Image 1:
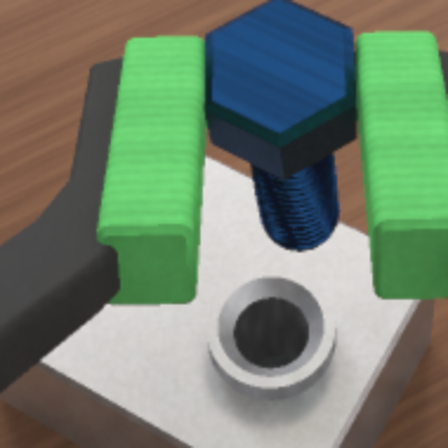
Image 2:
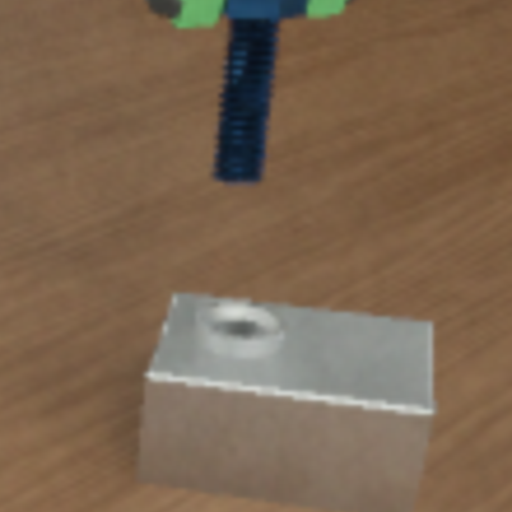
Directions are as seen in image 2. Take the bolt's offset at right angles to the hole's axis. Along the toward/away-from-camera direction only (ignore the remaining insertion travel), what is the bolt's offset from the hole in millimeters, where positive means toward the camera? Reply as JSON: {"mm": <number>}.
{"mm": 1.8}
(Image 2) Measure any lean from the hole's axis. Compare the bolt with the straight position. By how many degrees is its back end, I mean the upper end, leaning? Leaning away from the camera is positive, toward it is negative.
+6°
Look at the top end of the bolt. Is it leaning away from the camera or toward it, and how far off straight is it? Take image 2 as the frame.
Away from the camera, 6 degrees
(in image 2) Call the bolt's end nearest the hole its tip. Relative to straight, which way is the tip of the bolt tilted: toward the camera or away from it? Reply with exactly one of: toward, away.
toward
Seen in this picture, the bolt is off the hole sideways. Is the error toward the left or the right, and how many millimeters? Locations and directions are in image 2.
Toward the left, 3.2 mm
